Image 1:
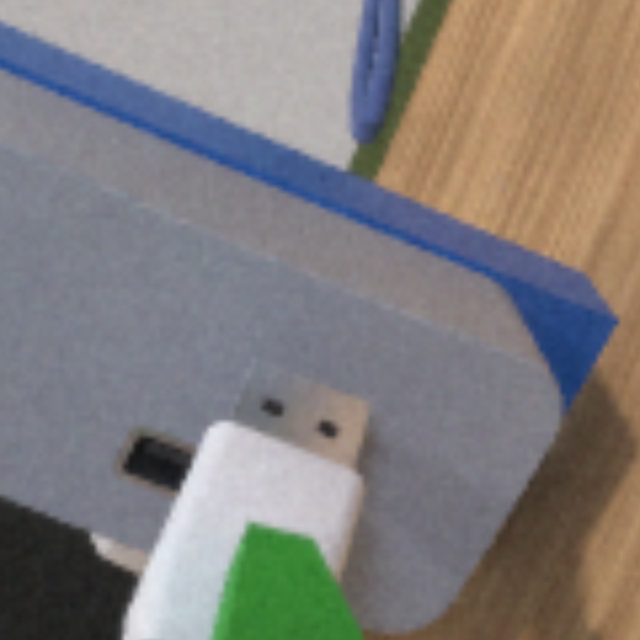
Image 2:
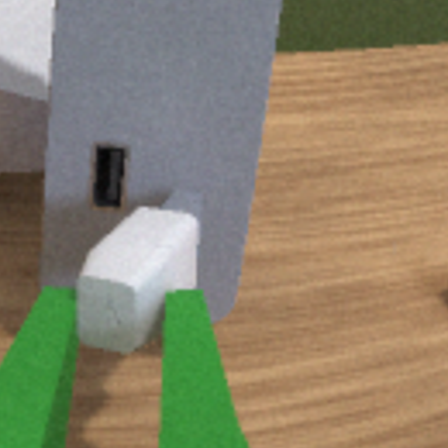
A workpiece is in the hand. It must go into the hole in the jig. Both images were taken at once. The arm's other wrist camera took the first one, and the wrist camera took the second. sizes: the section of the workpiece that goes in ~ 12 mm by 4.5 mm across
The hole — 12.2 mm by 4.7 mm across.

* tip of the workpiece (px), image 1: (306, 395)
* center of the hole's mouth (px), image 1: (187, 473)
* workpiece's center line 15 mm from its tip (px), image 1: (267, 505)
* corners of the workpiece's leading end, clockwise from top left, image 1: (254, 355), (374, 402), (357, 434), (240, 388)
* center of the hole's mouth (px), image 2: (108, 177)
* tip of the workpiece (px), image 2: (188, 222)
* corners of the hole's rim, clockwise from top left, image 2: (96, 145), (125, 148), (120, 208), (92, 205)
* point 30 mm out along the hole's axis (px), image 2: (90, 283)
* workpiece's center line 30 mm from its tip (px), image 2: (121, 298)
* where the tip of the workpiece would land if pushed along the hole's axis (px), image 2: (188, 214)
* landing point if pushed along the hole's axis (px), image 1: (304, 382)

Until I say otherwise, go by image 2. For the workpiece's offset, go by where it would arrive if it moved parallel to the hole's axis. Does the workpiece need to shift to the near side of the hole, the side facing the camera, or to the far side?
near

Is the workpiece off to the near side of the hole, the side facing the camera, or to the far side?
far

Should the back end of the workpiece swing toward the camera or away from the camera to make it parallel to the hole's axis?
away

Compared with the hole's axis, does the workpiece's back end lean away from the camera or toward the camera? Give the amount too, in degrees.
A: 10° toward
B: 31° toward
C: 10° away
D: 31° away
A

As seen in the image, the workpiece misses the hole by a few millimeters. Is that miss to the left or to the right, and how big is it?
To the right, 14 mm

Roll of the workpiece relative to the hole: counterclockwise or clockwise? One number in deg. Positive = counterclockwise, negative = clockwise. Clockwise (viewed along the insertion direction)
6

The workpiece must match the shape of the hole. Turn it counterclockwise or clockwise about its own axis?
clockwise

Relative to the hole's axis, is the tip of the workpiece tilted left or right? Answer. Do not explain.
right

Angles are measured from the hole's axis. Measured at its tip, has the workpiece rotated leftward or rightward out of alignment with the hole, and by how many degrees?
Rightward, 18°
